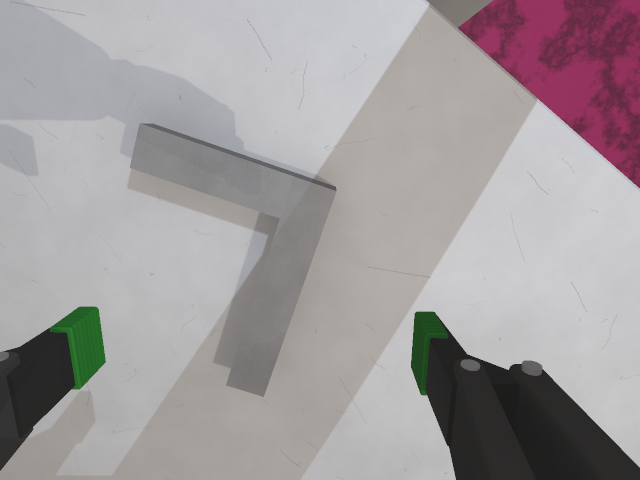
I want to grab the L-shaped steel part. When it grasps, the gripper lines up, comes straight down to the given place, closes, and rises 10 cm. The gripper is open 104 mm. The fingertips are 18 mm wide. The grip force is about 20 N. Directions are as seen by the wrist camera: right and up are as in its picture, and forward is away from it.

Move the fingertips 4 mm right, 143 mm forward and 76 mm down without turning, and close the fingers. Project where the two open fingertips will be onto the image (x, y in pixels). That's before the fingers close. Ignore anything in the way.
(217, 399) and (371, 401)

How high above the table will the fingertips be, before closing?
12 mm

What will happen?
A finger catches its edge, and pushes it aside.
